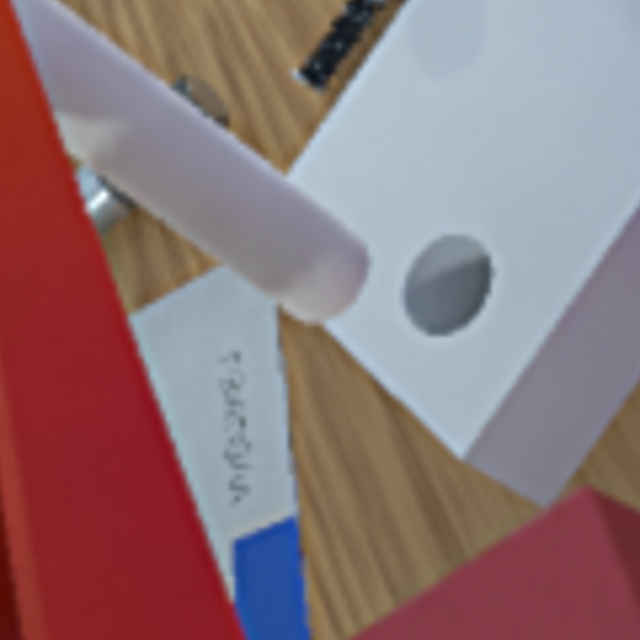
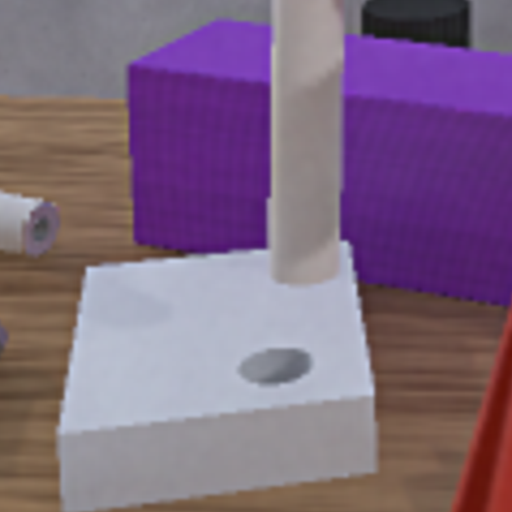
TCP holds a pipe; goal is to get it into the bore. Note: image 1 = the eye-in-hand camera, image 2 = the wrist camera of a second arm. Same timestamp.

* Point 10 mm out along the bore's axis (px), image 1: [387, 246]
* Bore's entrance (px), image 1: [446, 284]
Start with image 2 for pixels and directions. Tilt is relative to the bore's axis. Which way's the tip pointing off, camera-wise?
Toward the camera.
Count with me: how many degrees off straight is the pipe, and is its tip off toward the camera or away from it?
4 degrees, toward the camera.
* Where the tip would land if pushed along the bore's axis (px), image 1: [444, 347]
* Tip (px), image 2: [304, 272]
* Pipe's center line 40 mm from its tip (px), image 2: [308, 38]
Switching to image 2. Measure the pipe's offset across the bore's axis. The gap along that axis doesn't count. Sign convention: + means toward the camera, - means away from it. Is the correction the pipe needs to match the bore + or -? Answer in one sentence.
The correction is -.
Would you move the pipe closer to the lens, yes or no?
No
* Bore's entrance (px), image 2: [276, 365]
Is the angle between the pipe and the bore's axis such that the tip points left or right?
Left
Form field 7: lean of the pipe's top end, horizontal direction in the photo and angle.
Right, 2°
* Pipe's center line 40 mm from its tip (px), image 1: [75, 87]
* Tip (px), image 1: [325, 273]
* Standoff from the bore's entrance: 19 mm
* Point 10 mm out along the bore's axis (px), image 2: [274, 311]
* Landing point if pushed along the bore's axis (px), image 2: [307, 378]
